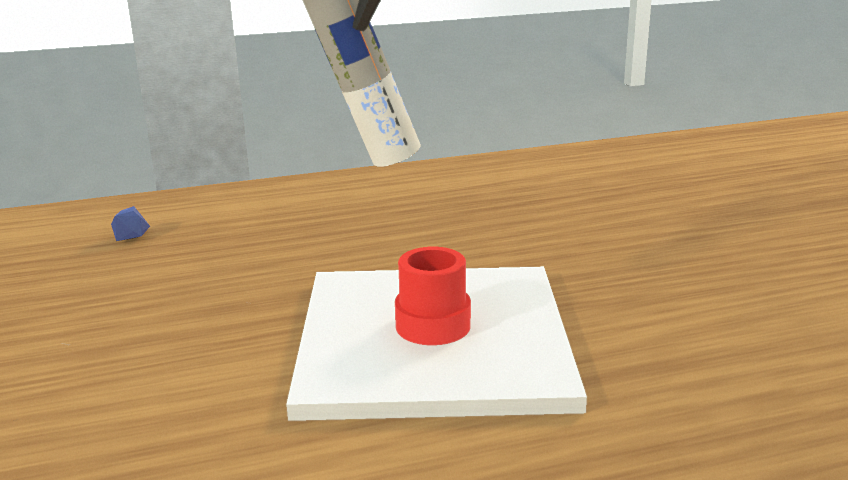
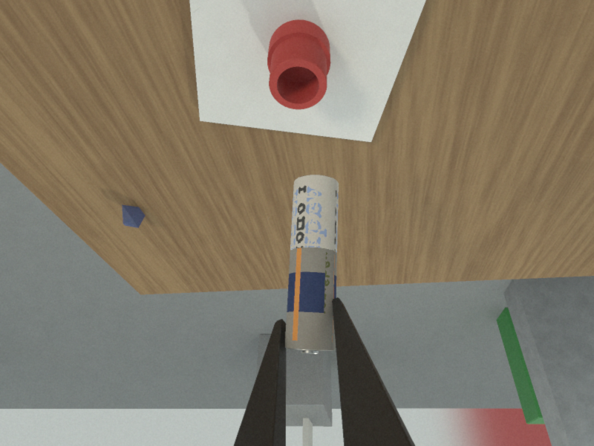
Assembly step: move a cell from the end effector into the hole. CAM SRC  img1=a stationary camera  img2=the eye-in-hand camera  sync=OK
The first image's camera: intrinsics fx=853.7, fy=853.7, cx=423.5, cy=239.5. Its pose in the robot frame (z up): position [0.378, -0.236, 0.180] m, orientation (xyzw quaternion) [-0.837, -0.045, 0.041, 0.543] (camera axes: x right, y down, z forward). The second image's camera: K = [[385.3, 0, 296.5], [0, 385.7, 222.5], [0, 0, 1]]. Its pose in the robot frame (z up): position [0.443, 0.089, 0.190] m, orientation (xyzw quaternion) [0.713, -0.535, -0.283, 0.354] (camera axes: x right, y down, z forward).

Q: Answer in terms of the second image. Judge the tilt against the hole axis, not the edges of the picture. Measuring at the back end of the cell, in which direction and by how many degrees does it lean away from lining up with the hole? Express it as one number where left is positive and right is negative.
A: +2°
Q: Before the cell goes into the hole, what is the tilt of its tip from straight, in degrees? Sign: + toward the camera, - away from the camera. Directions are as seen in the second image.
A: +20°
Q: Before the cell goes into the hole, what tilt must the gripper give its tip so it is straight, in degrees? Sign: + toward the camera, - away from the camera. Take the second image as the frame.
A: -20°
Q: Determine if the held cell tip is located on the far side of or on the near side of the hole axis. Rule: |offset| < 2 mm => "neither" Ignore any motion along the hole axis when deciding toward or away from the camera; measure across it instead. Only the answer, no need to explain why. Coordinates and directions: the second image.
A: far side
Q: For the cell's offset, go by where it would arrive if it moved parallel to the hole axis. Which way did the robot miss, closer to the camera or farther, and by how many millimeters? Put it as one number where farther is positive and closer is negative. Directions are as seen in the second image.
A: +13 mm
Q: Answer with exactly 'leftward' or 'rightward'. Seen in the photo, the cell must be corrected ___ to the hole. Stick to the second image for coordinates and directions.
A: leftward
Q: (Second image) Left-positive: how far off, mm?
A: -9 mm
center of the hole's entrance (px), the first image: [431, 260]
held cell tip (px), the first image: [397, 155]
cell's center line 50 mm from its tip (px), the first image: [341, 23]
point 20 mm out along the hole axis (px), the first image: [431, 212]
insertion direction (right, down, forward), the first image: [0.02, 0.91, 0.41]
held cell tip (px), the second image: [316, 183]
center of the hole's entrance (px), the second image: [297, 86]
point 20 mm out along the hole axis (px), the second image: [296, 114]
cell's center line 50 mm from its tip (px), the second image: [311, 307]
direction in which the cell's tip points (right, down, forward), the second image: [0.05, -0.96, 0.28]
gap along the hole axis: 47 mm
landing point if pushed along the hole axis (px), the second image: [315, 110]
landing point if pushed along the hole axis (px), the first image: [401, 272]
